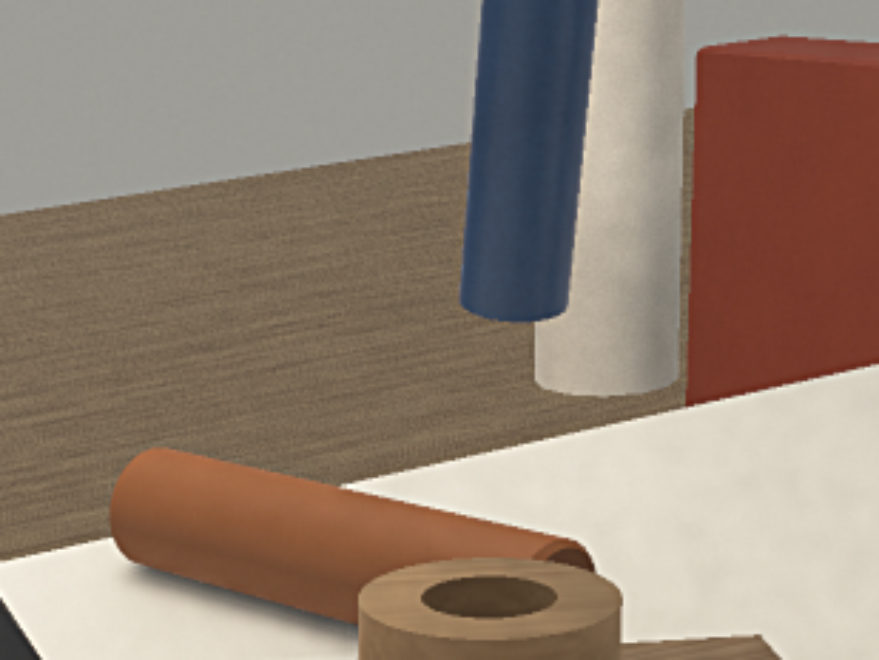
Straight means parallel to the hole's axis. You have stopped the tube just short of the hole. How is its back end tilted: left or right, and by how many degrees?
Right, 4°
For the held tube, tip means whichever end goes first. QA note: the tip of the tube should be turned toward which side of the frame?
Right
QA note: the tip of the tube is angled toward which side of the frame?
Left
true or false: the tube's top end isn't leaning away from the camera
true
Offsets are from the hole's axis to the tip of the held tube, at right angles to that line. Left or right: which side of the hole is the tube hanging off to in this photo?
right
